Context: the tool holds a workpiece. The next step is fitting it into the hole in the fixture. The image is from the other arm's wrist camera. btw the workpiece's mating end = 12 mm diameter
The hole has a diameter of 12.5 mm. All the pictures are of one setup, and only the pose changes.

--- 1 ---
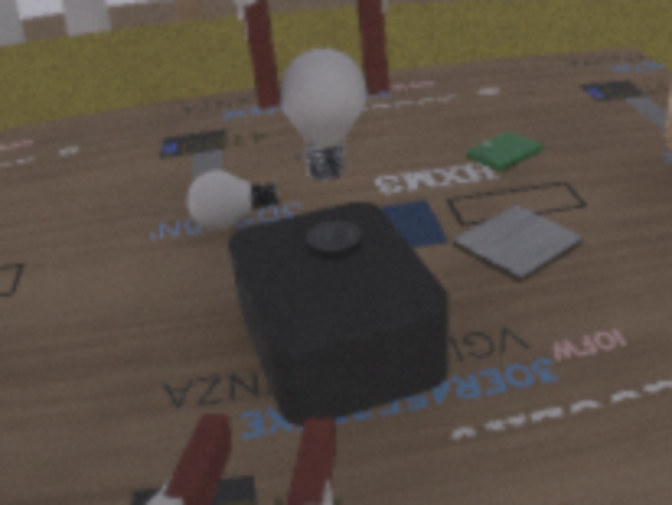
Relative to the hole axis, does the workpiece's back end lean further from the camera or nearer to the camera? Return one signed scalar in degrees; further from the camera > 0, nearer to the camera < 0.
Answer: 0
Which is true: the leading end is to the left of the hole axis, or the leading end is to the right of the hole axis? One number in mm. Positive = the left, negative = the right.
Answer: 0.6
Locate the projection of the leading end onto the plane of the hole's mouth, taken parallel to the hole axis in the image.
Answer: (332,241)
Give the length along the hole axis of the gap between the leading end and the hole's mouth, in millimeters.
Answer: 25.1

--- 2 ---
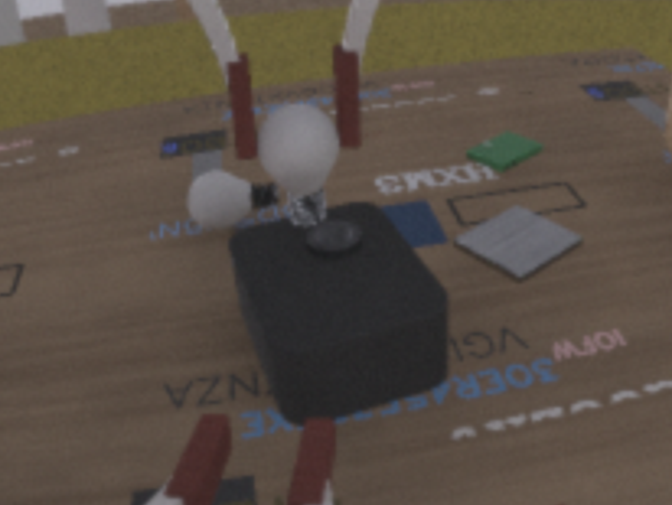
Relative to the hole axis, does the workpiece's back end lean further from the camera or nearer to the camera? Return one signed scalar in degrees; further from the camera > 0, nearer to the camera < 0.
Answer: -1
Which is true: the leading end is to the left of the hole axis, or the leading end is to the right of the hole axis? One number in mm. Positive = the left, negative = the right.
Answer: 7.2
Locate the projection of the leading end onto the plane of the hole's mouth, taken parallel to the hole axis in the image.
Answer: (311,234)
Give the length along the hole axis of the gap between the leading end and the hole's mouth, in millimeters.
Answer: 6.6

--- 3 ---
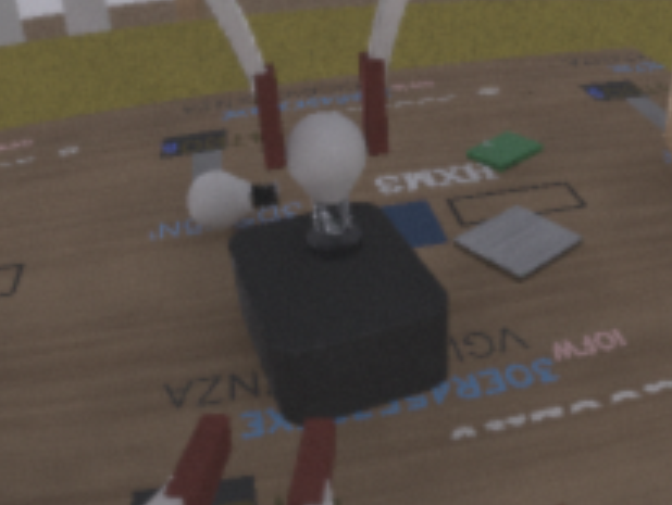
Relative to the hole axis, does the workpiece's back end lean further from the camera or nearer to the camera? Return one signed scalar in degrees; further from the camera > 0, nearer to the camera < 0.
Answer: 0
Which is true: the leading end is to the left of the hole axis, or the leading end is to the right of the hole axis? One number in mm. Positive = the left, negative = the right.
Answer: 0.0
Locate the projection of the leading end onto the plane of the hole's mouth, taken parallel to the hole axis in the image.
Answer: (333,235)
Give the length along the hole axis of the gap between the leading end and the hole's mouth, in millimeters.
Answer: 3.3

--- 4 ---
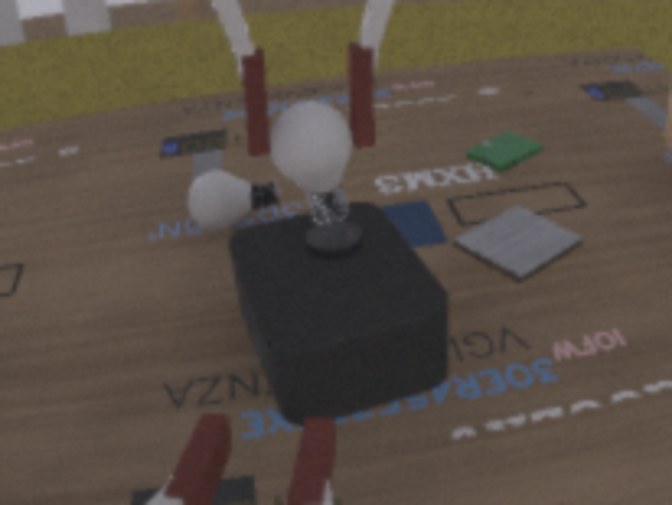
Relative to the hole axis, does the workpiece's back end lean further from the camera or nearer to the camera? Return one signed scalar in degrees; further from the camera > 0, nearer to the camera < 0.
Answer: -1
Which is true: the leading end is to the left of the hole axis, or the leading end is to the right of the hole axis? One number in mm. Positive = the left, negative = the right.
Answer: 0.1
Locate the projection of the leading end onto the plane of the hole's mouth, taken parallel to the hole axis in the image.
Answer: (333,235)
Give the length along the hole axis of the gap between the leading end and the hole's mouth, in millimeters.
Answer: 7.8

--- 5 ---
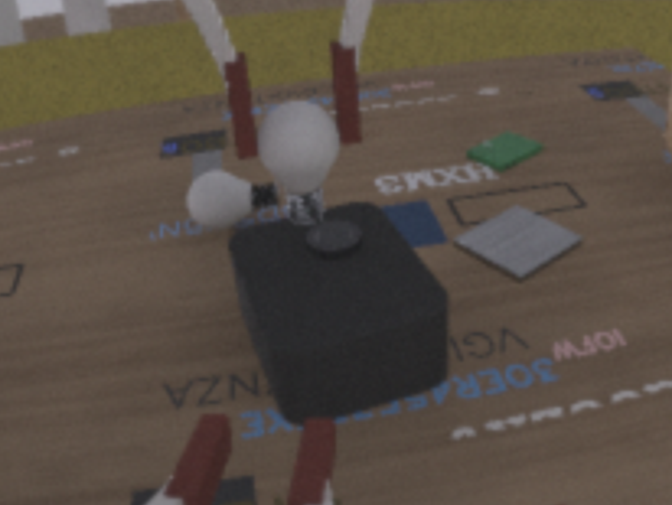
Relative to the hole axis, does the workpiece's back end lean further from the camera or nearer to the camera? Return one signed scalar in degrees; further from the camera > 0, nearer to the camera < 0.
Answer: 0
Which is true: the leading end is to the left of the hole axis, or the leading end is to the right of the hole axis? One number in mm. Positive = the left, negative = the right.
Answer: 8.1
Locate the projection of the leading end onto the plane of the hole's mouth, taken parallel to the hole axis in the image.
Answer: (309,235)
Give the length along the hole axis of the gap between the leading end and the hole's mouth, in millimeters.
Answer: 7.4

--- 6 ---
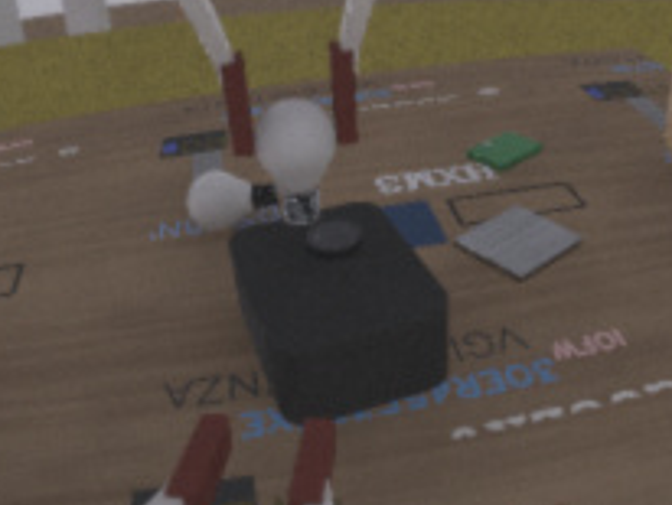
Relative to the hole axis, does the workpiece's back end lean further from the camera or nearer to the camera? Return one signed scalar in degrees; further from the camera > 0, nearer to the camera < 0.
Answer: 4
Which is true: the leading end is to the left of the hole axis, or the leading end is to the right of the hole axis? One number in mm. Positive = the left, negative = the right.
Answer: 9.3
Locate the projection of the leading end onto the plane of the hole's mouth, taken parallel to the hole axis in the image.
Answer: (305,239)
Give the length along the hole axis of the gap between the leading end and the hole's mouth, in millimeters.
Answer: 8.1

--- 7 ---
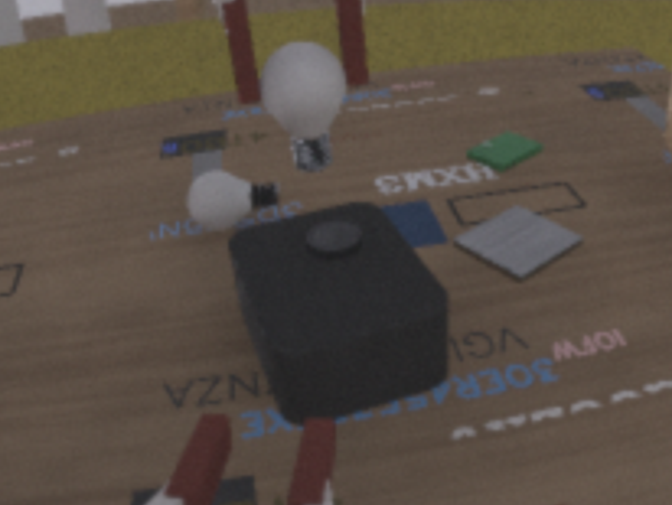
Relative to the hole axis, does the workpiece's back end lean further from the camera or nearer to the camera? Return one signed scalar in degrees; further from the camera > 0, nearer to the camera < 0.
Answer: -3
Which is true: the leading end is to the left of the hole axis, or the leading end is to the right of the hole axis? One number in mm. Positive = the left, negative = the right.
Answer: 4.0
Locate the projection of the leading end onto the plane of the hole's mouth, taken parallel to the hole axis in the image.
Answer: (321,237)
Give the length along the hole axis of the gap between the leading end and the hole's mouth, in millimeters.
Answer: 27.1

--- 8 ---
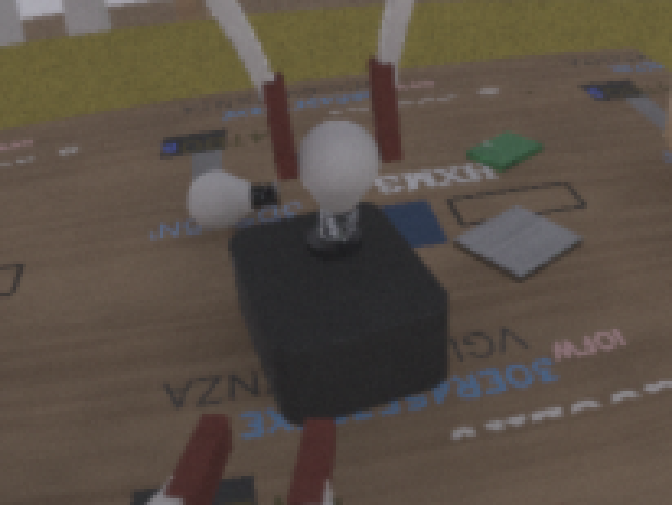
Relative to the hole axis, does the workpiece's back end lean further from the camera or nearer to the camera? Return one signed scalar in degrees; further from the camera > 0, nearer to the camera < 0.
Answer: -5
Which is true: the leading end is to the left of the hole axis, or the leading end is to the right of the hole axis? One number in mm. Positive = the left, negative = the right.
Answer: -1.4
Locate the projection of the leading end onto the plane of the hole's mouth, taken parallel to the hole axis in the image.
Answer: (338,238)
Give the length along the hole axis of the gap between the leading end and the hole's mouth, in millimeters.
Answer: 2.4
